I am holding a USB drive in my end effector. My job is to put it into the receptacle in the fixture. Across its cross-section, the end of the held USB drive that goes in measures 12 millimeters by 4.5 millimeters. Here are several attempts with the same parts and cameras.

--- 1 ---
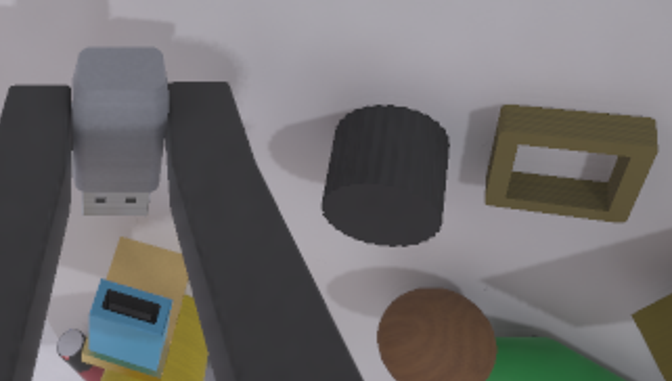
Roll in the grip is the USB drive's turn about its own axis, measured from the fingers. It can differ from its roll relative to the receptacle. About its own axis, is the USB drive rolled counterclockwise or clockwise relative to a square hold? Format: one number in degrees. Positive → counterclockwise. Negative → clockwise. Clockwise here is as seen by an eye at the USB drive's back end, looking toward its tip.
0.1
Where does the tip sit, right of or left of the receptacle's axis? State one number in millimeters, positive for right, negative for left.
-4.7
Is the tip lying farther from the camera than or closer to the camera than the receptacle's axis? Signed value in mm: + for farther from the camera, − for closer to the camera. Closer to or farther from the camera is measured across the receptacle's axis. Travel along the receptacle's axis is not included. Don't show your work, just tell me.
0.3
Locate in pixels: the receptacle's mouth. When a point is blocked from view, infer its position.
[131, 306]

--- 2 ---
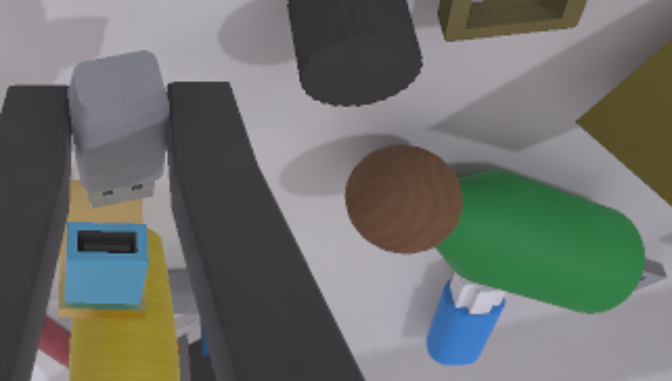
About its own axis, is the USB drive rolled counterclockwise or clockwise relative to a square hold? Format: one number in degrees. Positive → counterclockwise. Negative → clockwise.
11.2
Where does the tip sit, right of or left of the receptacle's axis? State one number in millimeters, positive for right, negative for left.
1.2
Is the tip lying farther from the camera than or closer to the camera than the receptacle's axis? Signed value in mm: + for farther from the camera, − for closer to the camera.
-1.1
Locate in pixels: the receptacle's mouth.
[107, 241]

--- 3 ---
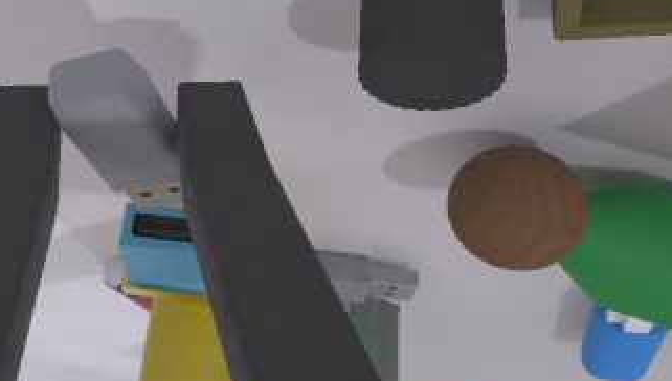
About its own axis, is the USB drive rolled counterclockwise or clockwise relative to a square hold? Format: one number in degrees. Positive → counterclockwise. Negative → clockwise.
-0.6
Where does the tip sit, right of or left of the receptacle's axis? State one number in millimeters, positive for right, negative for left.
1.9
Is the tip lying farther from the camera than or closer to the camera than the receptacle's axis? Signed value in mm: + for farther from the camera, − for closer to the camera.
-0.3
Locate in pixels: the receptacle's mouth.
[164, 227]

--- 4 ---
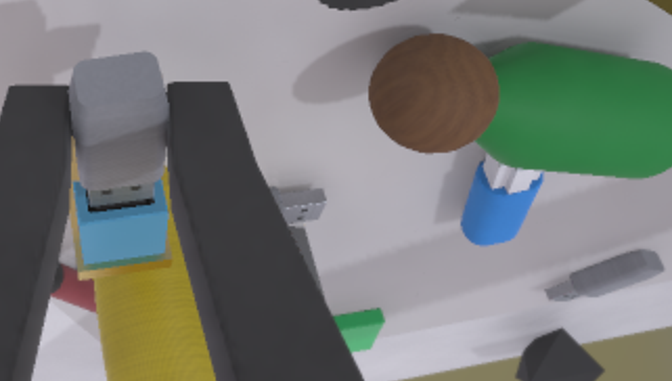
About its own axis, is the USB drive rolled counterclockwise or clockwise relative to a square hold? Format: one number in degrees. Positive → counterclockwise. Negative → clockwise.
8.3
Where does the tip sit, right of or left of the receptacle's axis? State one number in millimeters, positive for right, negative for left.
0.0
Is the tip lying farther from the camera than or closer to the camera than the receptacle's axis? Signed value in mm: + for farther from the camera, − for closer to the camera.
0.0
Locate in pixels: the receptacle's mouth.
[119, 196]

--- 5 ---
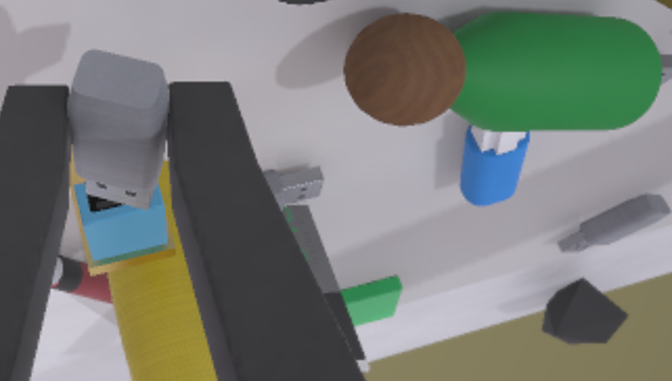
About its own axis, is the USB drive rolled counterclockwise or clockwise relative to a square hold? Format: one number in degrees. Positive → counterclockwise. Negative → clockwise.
-17.2
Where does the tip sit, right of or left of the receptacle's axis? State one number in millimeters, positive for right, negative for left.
0.4
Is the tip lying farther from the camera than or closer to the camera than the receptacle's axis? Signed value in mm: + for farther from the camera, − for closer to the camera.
-5.3
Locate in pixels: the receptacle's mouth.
[118, 194]

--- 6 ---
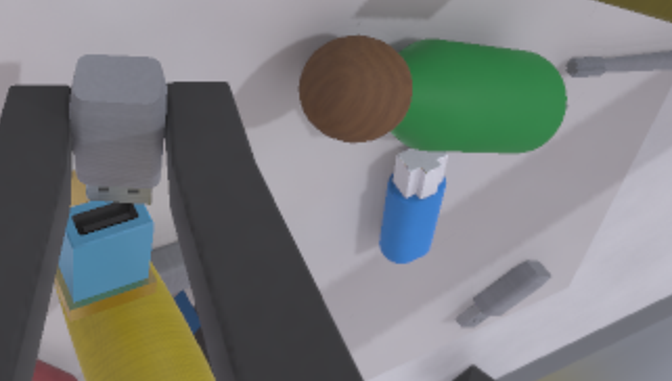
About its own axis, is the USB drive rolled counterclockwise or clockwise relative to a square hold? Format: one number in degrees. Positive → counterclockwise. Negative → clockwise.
-5.0
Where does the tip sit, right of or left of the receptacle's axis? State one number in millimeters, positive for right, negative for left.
2.5
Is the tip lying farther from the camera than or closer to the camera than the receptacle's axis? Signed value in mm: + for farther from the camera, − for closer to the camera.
-0.4
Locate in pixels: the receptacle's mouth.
[105, 216]
